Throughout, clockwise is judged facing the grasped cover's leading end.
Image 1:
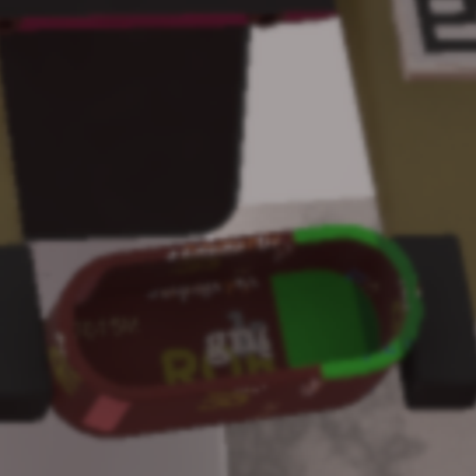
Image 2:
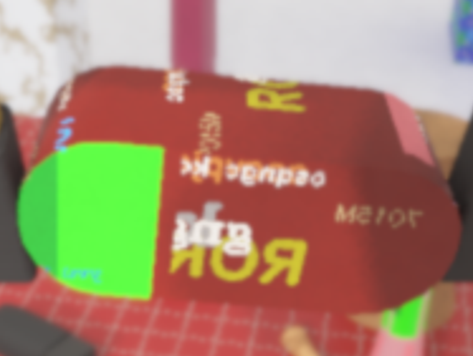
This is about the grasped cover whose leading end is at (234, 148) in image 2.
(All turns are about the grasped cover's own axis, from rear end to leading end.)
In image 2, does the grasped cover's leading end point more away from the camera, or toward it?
Away

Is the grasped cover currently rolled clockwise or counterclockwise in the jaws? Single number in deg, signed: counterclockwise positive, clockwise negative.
5.7
